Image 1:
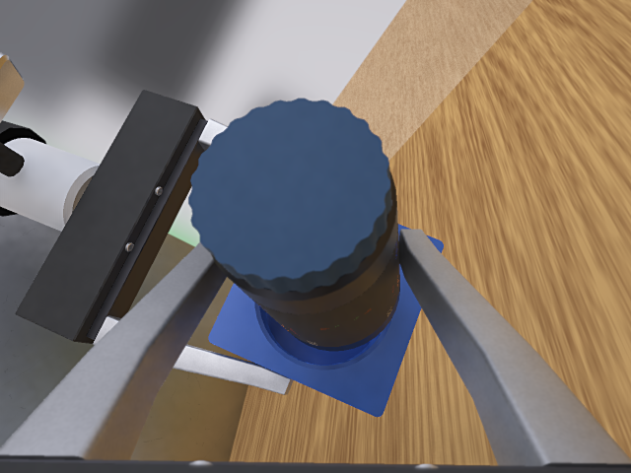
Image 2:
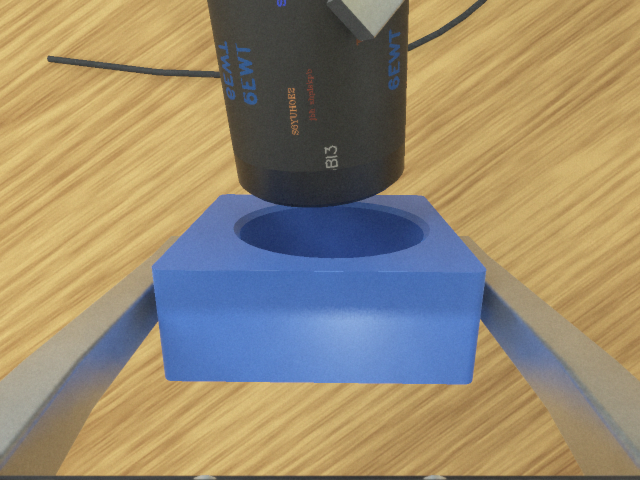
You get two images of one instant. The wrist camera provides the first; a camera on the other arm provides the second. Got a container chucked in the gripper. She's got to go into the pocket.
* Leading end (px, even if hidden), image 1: (335, 287)
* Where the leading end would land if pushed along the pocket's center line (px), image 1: (334, 293)
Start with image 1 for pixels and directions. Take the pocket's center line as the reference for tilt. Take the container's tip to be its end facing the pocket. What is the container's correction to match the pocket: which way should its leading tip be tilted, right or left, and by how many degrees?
Left, 10 degrees
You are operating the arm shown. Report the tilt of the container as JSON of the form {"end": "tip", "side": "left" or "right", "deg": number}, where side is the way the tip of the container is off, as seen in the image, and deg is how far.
{"end": "tip", "side": "right", "deg": 10}
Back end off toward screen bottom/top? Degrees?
Toward screen top, 8°
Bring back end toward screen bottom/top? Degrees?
Toward screen bottom, 8°
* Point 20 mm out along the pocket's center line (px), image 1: (325, 291)
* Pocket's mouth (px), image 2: (331, 223)
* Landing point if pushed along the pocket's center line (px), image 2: (320, 220)
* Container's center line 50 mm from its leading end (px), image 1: (316, 246)
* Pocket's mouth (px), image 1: (324, 297)
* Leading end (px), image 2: (321, 172)
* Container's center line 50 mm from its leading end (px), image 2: (309, 16)
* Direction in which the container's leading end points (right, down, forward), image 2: [0.07, 0.85, 0.52]
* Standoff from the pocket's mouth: 17.8 mm
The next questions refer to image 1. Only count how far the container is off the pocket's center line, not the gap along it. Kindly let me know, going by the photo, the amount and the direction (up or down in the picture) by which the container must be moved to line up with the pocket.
Down, 2.0 mm
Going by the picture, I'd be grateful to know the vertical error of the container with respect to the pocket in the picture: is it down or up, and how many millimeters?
Up, 2.0 mm
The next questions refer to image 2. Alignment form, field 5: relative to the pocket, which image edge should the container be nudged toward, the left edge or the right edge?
Right edge
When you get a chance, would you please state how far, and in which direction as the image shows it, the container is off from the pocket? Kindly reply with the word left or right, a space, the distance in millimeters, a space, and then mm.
left 3.8 mm
